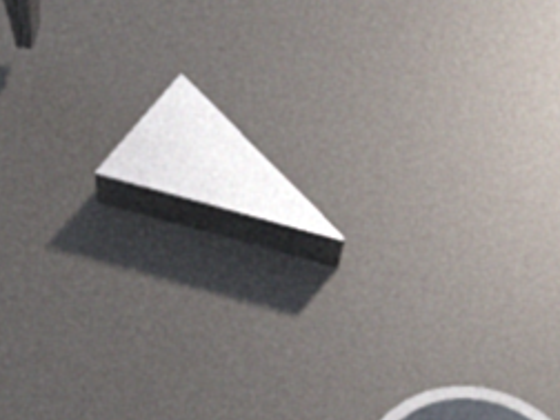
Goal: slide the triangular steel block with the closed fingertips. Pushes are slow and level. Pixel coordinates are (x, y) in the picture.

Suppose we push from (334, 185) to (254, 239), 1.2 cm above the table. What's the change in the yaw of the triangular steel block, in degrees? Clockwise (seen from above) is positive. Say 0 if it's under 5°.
31

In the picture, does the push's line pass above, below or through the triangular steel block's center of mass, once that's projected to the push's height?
Below it

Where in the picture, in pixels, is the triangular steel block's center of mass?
(204, 175)

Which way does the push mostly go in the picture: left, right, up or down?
left
